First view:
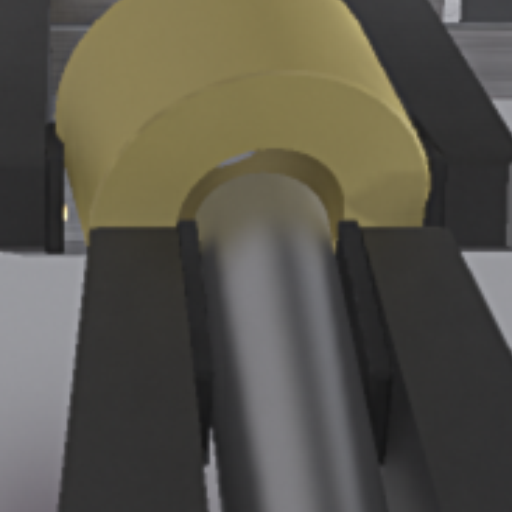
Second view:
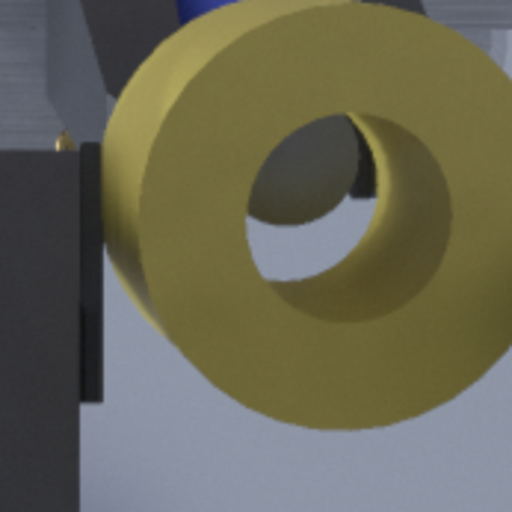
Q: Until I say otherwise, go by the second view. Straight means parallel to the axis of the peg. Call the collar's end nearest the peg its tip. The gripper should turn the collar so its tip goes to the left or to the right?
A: So the tip goes to the right.
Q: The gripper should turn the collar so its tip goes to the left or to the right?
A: So the tip goes to the right.
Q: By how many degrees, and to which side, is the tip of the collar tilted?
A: 9° to the left
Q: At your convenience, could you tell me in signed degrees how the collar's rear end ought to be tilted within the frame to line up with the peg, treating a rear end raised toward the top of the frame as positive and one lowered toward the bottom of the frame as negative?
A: -5°
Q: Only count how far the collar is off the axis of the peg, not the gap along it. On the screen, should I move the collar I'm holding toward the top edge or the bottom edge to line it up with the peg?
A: top
